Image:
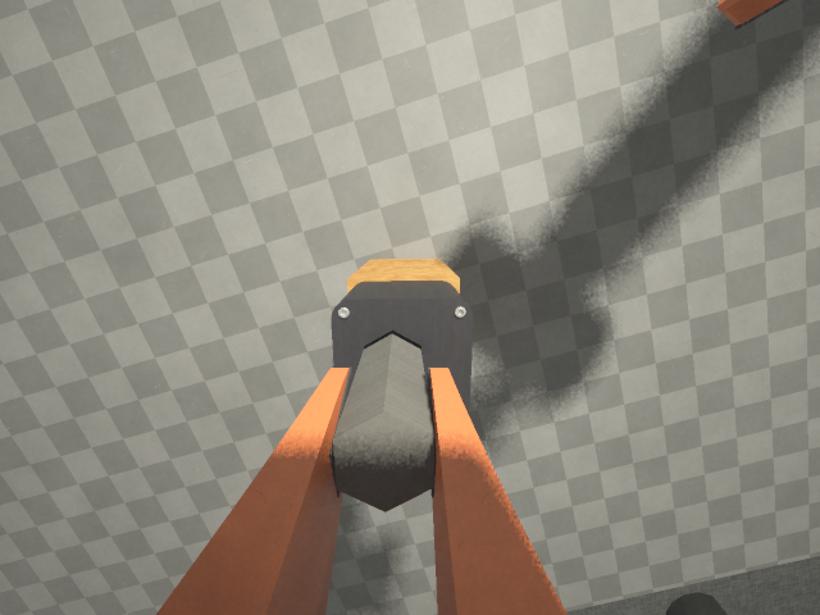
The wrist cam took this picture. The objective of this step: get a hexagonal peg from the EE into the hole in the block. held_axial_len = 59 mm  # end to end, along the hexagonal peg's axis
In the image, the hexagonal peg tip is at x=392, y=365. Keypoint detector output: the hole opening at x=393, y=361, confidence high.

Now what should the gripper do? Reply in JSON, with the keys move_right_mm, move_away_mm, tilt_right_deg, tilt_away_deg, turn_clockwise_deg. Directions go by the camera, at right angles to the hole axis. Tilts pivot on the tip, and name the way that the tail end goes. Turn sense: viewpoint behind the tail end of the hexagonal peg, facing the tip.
{"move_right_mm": 0.0, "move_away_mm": 0.0, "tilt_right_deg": -1, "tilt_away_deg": 1, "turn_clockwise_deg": 0}
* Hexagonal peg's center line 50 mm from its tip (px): x=386, y=440
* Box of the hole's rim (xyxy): [364, 332, 421, 389]
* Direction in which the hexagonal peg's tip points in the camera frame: [-0.02, -0.22, 0.98]
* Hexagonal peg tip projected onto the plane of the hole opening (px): x=392, y=361
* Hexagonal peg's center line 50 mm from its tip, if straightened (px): x=383, y=443
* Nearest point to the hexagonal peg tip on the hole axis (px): x=392, y=365
